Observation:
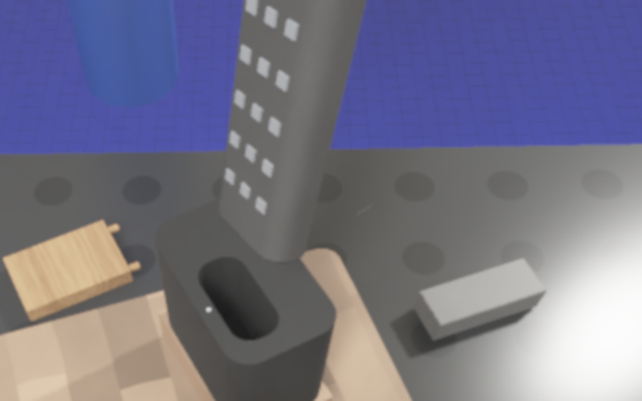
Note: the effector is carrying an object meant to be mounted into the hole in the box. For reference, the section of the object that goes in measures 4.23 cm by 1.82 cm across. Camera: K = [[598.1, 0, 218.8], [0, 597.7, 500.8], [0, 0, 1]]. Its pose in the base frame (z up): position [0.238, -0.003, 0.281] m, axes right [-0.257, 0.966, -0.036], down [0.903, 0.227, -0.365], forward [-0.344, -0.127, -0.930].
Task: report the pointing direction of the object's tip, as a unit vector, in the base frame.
[0.31, -0.08, -0.95]
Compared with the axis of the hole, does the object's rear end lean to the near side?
no
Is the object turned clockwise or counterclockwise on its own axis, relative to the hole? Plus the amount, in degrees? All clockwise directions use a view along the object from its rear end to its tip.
counterclockwise, 1 deg
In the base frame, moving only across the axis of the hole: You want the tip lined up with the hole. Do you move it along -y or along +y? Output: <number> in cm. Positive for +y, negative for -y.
-0.8
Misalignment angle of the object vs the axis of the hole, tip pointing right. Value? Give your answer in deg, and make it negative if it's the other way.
-8
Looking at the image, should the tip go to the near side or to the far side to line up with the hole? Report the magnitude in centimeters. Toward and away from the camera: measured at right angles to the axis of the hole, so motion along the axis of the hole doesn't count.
near side, 0.2 cm
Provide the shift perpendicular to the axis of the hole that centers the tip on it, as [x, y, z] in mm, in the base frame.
[4.0, -7.8, 0.0]
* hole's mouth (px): (237, 297)
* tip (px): (259, 234)
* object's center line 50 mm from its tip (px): (287, 77)
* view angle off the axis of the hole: 40 deg
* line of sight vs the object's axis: 63 deg
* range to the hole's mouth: 26.7 cm
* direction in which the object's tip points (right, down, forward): [-0.12, 0.61, 0.78]
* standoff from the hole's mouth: 3.2 cm
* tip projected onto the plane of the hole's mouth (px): (257, 293)
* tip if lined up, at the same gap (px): (237, 238)
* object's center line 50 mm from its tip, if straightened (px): (264, 101)
